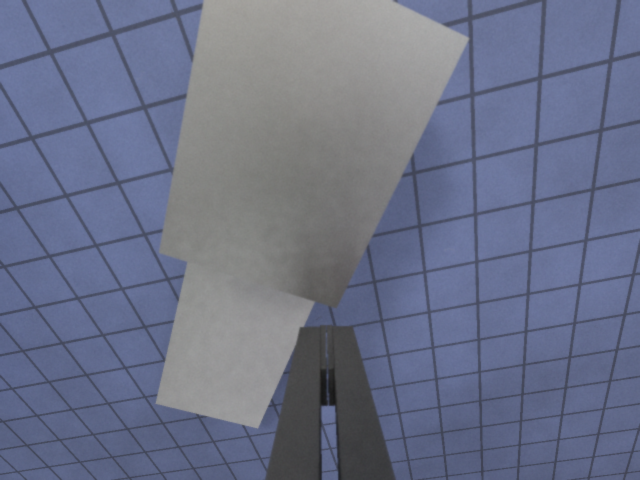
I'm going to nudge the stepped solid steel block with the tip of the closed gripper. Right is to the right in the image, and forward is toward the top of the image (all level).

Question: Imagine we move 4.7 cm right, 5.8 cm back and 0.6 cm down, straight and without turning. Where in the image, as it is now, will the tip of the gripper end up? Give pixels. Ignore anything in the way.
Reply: [434, 437]

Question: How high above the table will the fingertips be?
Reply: 2.4 cm

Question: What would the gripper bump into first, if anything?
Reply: Nothing

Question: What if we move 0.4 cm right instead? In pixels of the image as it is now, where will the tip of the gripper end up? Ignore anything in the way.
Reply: [338, 342]
